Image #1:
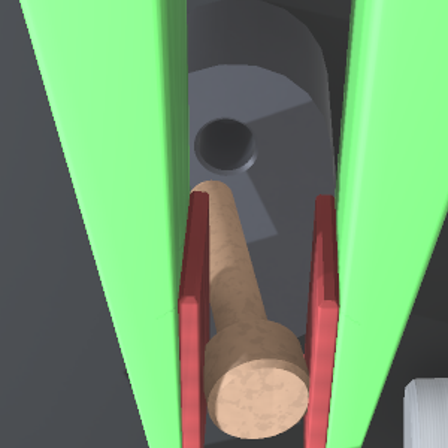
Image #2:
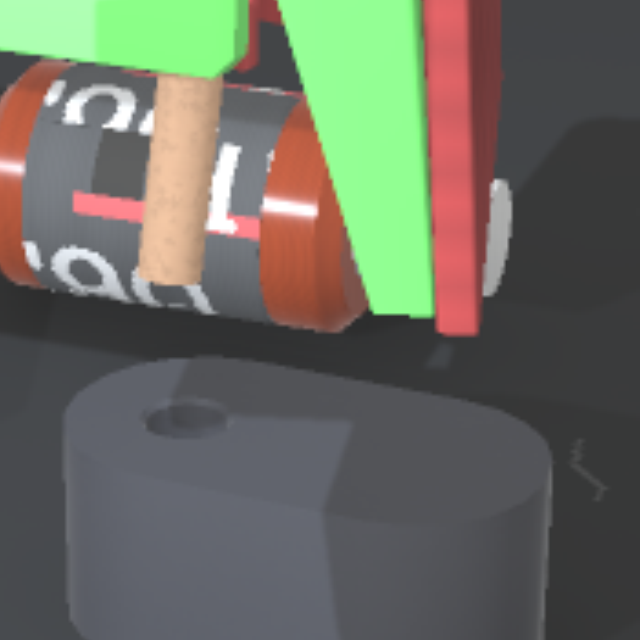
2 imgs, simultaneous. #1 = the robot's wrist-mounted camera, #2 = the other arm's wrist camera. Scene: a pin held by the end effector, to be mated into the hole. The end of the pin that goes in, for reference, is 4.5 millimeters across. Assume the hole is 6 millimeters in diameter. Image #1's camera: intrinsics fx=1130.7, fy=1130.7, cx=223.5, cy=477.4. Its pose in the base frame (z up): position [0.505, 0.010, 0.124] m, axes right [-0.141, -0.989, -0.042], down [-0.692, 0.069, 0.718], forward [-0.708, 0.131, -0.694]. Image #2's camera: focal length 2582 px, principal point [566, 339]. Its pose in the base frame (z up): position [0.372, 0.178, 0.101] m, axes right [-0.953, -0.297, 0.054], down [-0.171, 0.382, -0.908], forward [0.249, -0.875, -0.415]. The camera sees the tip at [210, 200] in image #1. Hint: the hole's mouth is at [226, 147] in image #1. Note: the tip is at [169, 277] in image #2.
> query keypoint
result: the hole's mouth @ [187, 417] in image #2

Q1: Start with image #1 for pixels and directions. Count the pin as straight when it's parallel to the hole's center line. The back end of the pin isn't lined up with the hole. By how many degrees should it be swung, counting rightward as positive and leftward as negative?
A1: -10.8°

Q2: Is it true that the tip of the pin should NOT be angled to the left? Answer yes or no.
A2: yes

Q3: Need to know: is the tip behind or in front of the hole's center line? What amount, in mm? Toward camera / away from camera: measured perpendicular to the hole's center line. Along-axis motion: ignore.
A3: In front, 0.6 mm

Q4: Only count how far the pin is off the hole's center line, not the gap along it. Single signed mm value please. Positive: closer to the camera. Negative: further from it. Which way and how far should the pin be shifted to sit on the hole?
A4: -0.6
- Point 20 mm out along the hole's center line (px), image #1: [217, 257]
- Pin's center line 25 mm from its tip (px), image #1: [252, 365]
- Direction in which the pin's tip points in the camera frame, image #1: [-0.15, -0.72, 0.68]
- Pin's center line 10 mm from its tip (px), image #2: [183, 139]
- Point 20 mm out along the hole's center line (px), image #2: [185, 162]
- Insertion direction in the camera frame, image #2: [-0.05, 0.91, 0.41]
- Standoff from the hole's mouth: 11.5 mm
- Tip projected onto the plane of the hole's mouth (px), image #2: [170, 421]
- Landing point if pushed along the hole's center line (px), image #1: [215, 140]

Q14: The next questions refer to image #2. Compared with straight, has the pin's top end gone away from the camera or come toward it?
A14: Away

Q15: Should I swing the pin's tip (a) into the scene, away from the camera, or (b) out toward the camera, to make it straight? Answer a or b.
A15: a
